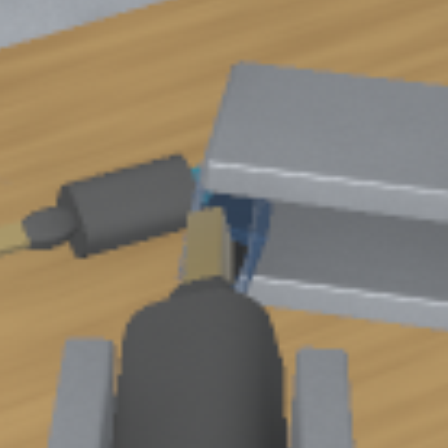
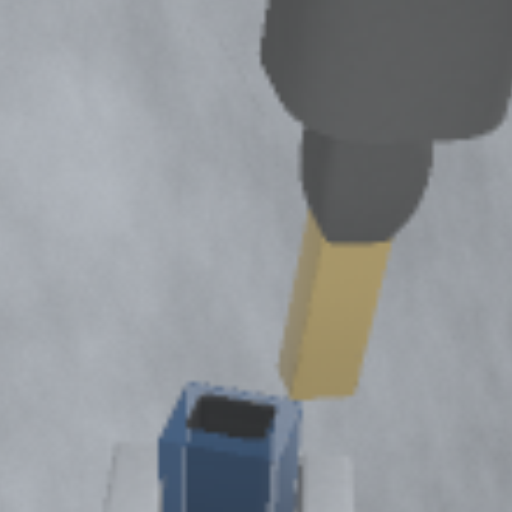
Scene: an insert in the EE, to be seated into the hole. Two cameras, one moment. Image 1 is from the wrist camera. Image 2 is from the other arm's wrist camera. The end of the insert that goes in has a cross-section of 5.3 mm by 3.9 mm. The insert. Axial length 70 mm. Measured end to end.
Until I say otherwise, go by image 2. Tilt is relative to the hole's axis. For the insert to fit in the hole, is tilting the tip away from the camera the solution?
No
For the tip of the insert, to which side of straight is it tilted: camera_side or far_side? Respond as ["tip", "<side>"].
["tip", "far_side"]
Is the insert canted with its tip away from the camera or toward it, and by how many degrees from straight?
Tip away from the camera, 4°
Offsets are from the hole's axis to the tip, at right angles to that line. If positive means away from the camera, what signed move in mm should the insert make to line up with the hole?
-1 mm
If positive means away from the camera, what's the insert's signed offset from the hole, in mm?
+1 mm
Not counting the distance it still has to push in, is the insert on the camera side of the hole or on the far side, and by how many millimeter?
On the far side, 1 mm.
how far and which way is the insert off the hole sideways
6 mm right
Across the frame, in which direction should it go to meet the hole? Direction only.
left
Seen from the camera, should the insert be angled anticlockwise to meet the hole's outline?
No
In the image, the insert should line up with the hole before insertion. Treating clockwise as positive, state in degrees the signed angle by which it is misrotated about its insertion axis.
-30°
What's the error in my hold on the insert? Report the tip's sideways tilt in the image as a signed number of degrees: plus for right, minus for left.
-6°
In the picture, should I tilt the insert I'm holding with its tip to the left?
No
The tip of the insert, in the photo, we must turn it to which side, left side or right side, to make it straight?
right
